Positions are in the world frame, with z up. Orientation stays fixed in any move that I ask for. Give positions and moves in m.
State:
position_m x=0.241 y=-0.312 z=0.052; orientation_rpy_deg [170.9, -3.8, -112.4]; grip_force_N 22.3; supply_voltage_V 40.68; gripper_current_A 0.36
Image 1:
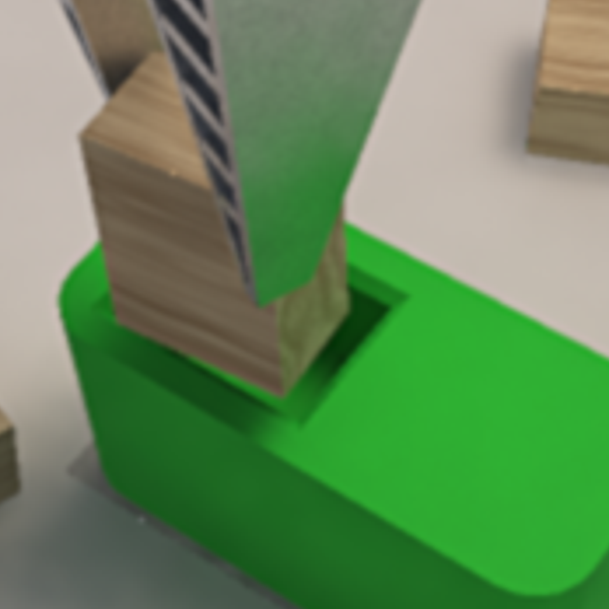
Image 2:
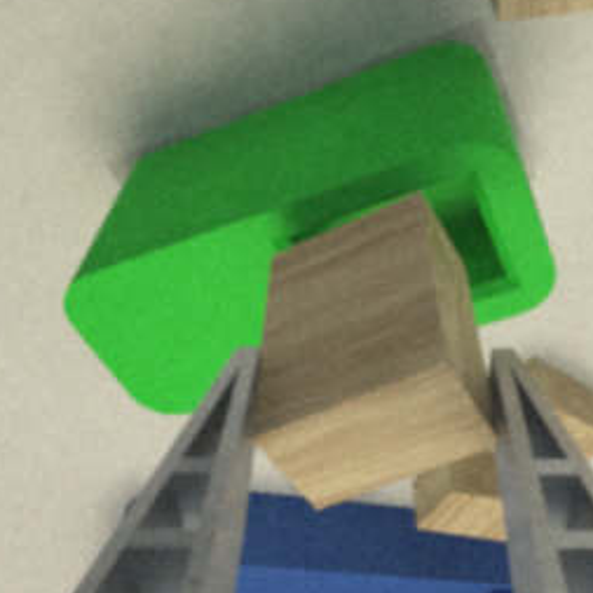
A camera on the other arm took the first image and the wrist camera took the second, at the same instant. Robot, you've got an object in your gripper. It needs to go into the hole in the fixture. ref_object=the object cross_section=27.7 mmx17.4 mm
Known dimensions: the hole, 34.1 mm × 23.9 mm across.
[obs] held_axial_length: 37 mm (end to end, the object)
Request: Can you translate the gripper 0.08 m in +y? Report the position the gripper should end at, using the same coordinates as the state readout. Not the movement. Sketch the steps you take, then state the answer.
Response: Now at x=0.241 y=-0.312 z=0.052
Move by x=0.000 y=0.080 z=0.000
x: 0.241 + 0.000 = 0.241
y: -0.312 + 0.080 = -0.232
z: 0.052 + 0.000 = 0.052
Answer: x=0.241 y=-0.232 z=0.052

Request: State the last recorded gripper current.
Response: 0.36 A
